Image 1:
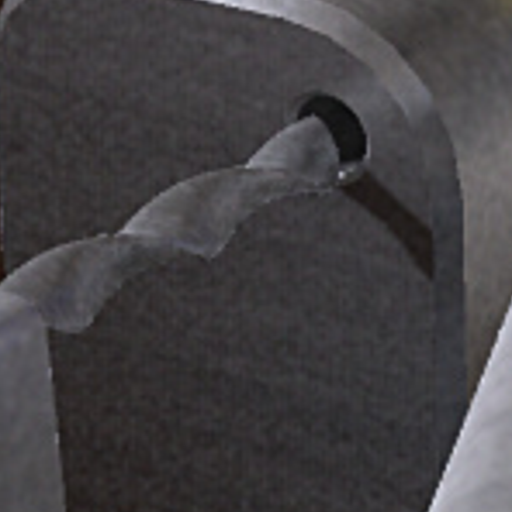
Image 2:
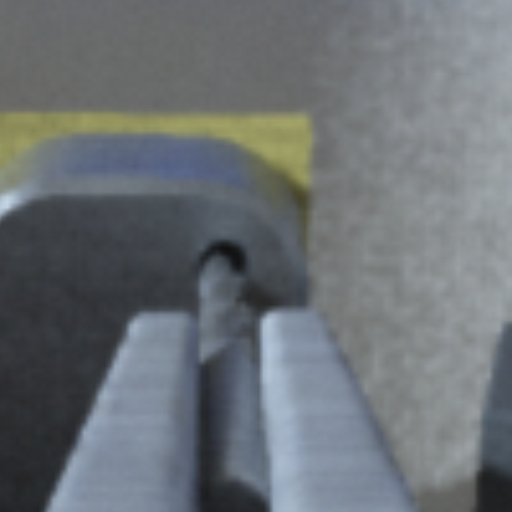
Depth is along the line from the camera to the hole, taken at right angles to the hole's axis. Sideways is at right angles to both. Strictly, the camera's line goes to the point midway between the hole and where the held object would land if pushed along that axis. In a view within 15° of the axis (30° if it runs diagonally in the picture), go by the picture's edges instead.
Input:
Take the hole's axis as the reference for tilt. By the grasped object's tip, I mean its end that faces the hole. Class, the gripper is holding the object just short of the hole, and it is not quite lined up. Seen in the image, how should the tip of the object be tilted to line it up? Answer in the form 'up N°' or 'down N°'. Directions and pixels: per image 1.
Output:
up 4°
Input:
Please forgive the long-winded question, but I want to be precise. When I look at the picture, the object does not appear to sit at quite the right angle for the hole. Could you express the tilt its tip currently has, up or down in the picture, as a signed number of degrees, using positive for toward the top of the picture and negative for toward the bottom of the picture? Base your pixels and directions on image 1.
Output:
-4°
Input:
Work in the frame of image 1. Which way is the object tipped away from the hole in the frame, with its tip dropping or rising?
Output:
dropping
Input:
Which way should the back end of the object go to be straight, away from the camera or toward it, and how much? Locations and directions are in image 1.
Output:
Away from the camera, 5 degrees.
